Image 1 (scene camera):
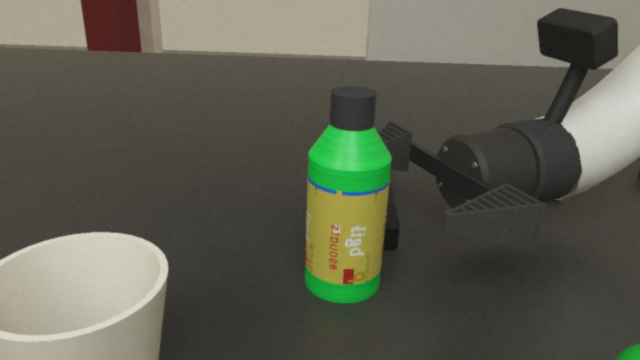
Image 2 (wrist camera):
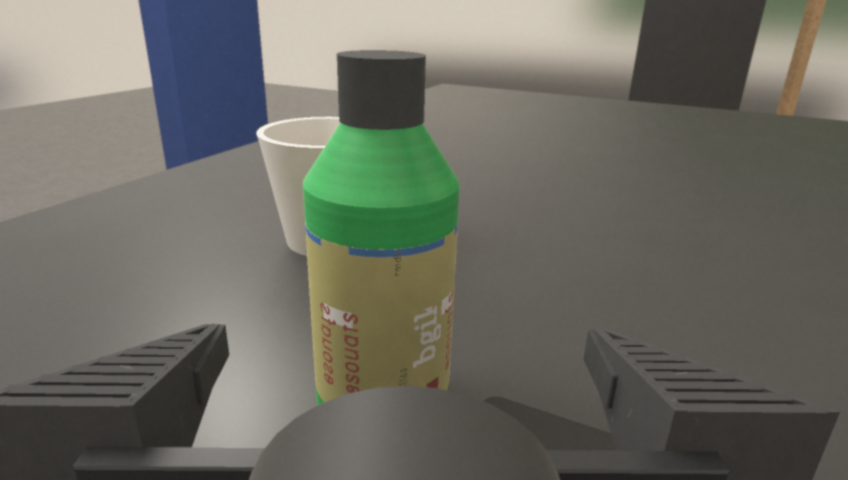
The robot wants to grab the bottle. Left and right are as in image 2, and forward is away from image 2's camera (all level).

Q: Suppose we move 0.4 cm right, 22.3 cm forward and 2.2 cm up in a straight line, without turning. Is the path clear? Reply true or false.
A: false
